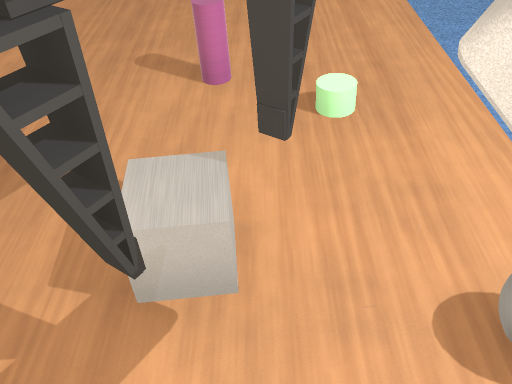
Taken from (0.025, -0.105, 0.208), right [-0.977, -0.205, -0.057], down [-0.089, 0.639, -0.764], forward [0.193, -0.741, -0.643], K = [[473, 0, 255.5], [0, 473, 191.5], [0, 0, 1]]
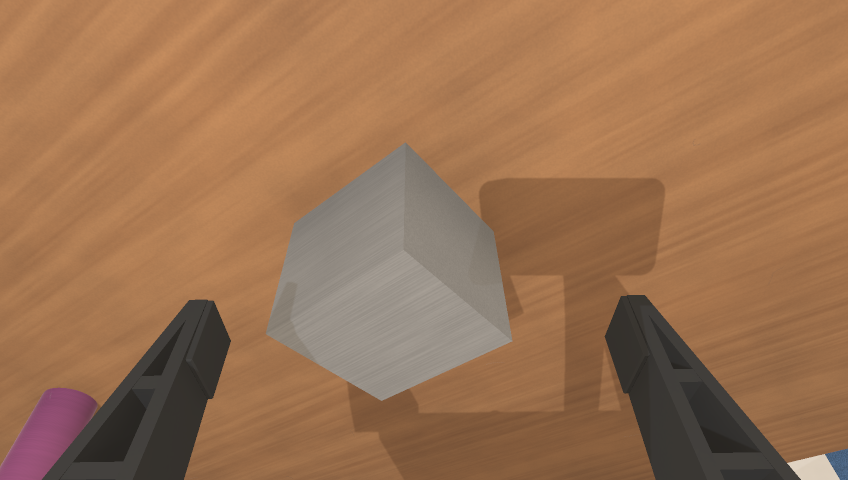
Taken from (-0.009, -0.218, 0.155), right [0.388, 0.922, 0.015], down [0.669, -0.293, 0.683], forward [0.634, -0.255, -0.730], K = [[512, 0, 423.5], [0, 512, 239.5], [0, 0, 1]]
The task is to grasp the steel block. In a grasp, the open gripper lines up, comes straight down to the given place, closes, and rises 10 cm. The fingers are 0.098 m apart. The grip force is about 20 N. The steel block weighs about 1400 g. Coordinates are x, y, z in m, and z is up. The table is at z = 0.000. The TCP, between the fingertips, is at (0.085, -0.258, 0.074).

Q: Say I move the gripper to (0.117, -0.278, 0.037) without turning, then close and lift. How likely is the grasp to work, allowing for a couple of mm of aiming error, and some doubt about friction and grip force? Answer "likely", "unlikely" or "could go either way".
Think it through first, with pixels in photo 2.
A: Open fingertips: (261, 300) and (537, 297)
Their height above the table: 0.037 m
Way in: clear.
The fingers overlap it by 0.018 m from their tips.
Width at the pads: 0.080 m
Once gripped, the pads press on it head-on.
Weight: about 1400 g
Center of mass: (393, 276), 0.002 m horizontally from the middle of where it's gripped
The pads can hold that.
Answer: likely

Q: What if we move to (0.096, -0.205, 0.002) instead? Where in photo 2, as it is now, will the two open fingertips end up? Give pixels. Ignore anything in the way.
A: (427, 128) and (712, 126)

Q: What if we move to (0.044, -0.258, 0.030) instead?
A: (169, 97) and (540, 94)

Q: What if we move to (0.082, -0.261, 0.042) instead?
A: (235, 230) and (567, 227)

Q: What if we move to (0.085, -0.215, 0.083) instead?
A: (375, 303) and (823, 298)

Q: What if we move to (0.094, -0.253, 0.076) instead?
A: (258, 338) and (637, 334)

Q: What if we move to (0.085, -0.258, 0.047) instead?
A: (248, 246) and (585, 243)

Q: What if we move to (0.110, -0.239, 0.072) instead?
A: (338, 347) and (690, 343)
